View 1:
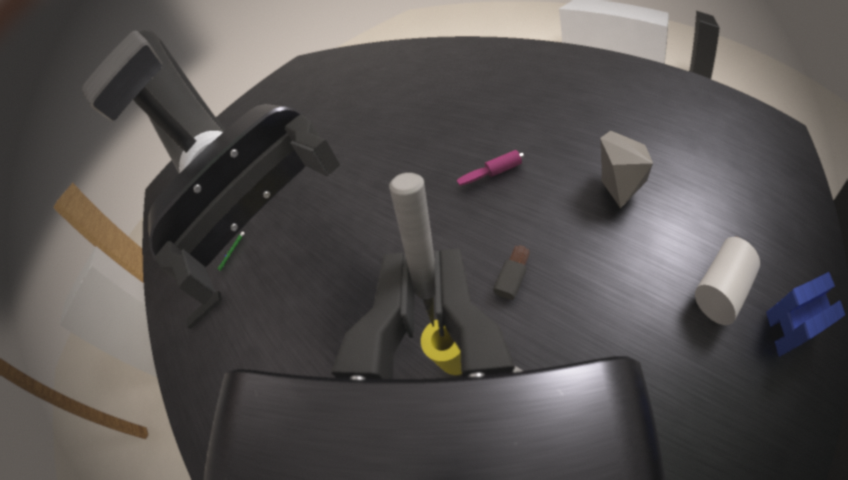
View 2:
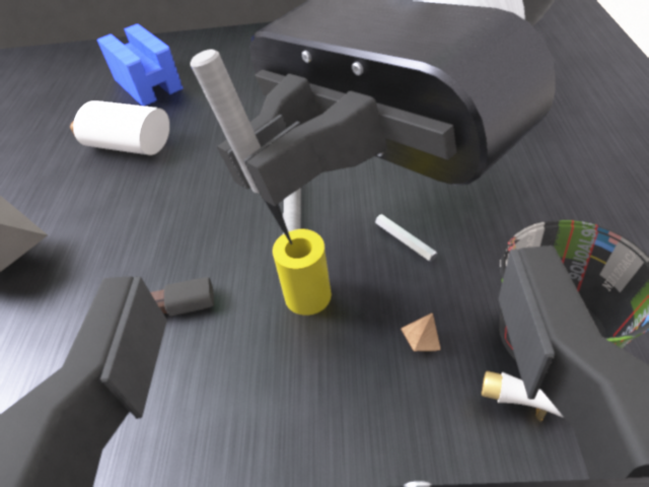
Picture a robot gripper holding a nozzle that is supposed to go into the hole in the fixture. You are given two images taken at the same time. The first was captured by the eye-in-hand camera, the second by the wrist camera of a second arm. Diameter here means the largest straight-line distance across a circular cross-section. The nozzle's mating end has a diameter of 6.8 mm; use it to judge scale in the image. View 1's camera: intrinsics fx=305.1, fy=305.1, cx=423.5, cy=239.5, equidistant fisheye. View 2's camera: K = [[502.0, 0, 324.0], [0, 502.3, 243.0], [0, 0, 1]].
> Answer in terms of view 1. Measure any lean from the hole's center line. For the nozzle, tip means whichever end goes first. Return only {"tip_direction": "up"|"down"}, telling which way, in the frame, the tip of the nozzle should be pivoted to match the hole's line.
{"tip_direction": "up"}

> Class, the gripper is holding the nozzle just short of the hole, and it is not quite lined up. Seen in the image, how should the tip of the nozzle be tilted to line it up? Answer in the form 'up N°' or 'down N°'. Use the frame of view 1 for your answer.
up 6°

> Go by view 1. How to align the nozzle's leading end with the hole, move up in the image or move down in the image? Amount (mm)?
5.1 mm down

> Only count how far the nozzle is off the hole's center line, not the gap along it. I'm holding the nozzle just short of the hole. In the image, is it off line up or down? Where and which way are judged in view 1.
up

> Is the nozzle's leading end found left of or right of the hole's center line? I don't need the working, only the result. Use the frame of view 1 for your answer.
Left

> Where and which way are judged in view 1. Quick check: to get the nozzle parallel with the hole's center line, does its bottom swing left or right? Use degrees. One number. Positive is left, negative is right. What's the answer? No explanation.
-10

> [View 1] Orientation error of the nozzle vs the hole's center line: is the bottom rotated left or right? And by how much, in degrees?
10 degrees left
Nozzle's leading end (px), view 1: (433, 325)
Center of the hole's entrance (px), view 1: (442, 339)
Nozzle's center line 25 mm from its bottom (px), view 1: (428, 302)
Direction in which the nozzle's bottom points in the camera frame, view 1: [0.11, 0.68, 0.73]
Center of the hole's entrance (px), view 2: (298, 248)
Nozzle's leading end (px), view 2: (291, 243)
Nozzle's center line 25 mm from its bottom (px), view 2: (273, 205)
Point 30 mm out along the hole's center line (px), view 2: (289, 205)
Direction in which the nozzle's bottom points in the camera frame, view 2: [0.28, 0.69, 0.67]
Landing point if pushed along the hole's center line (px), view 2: (294, 256)
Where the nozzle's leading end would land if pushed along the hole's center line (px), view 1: (437, 331)
